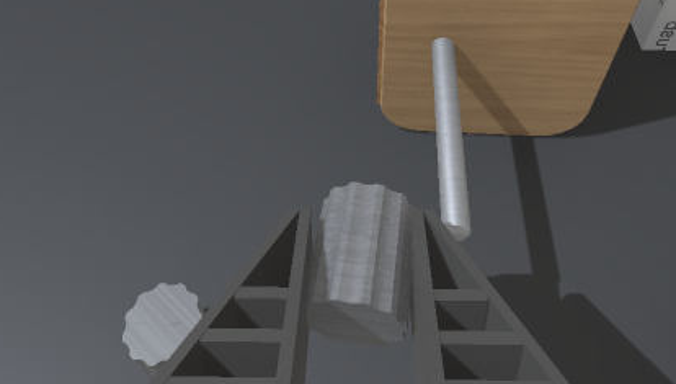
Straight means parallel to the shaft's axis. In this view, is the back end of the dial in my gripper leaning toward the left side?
Yes

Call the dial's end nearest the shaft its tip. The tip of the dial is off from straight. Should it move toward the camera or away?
toward

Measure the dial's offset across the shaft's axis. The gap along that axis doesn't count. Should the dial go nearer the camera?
No

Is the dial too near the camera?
Yes

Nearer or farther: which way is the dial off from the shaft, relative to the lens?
Nearer

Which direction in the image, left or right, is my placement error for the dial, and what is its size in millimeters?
Left, 16 mm

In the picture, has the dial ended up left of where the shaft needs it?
Yes
